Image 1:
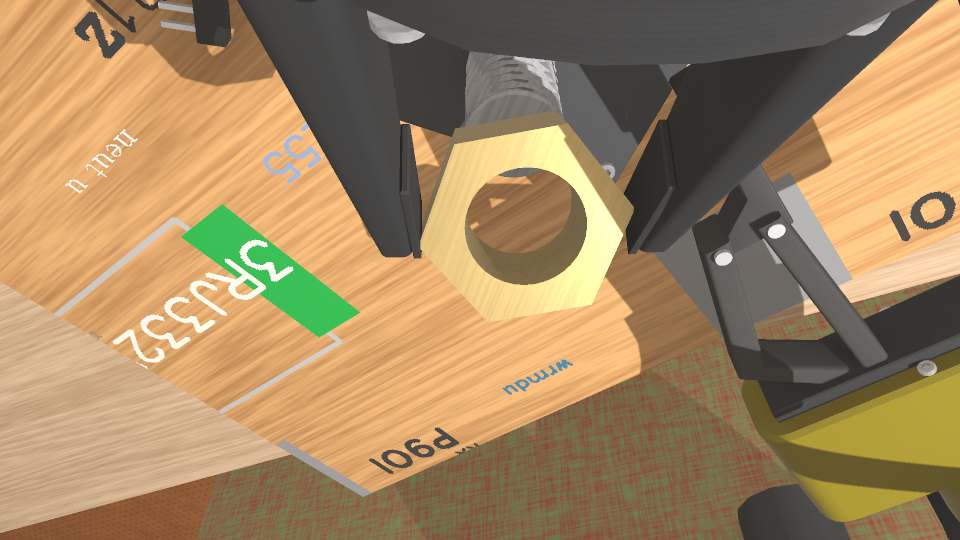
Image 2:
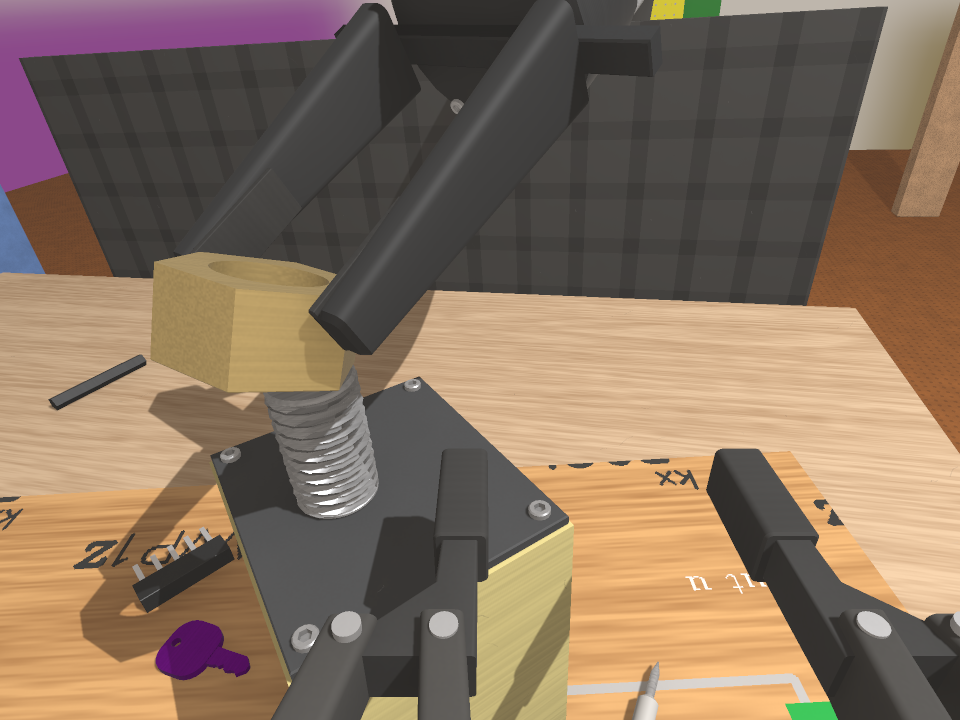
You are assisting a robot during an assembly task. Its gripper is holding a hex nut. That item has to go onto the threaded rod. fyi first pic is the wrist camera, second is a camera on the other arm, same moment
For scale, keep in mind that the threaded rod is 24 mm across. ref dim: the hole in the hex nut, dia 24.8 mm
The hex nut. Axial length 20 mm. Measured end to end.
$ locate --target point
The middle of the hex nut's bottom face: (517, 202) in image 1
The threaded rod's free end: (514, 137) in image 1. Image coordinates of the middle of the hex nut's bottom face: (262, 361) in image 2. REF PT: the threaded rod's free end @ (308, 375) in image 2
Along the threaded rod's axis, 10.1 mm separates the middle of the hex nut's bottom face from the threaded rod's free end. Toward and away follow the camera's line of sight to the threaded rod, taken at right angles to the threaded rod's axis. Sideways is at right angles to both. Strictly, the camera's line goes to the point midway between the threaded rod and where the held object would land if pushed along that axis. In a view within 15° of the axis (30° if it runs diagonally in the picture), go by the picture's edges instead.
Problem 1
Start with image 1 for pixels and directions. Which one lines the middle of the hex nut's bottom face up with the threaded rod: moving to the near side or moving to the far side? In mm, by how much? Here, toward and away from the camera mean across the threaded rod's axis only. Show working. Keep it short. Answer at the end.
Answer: Image 1: leading end at (517, 202), threaded rod at (514, 137)
Image 2: leading end at (262, 361), threaded rod at (308, 375)
Let g be the gap along the axis, d the offset away from image 1's camera, and s the offset to the right in image 1
s ≈ -0.1 mm
In image 1 it looks 14.7 mm out along the axis: 0.52 g + 0.86 d = 14.7
In image 2 it looks 5.6 mm out along the axis: 0.86 g - 0.3 d - 0.41 s = 5.6
Solving: g = 10.3 mm, d = 10.9 mm
Answer: Near side, 10.9 mm
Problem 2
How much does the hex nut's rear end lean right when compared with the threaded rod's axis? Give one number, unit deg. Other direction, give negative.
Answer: 4
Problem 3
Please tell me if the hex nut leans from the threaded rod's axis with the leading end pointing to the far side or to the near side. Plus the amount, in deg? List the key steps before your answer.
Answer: Leading end at (517, 202)
20 mm back along its center line: (525, 227)
If it were straight, that would be at (521, 259)
The difference has a component of 27.4 px to the near side
At about 3.73 px/mm, that's 27.4 / 3.73 = 7.3 mm
Its rear end leans asin(7.3 / 20) = 21° that way, so its leading end points to the far side
Answer: Far side, 21°
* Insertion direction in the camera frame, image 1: [0.01, -0.66, 0.75]
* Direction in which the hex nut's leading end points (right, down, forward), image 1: [-0.02, -0.33, 0.94]
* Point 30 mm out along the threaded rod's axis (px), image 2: (279, 262)
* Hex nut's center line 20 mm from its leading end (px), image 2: (270, 275)
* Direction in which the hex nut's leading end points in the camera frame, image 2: [-0.20, 0.94, 0.27]
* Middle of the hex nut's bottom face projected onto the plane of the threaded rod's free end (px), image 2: (273, 398)
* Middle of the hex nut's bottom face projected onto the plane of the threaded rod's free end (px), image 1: (516, 177)
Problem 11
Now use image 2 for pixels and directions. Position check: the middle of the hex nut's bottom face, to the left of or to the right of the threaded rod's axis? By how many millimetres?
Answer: Left, 9.2 mm
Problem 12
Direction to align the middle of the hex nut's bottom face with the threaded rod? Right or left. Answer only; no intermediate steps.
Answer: Right
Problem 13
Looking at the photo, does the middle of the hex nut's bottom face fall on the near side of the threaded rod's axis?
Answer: Yes
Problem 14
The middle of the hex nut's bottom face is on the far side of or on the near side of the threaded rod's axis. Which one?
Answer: Near side
